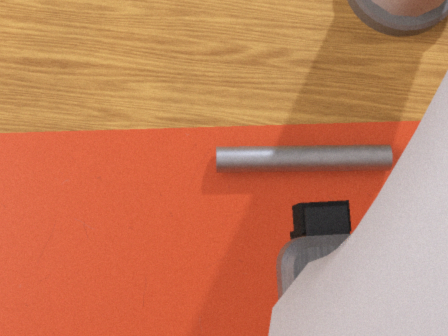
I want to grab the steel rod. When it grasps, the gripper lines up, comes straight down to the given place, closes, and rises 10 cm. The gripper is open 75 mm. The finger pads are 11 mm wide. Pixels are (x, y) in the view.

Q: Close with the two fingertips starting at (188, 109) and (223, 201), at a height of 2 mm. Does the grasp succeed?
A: No
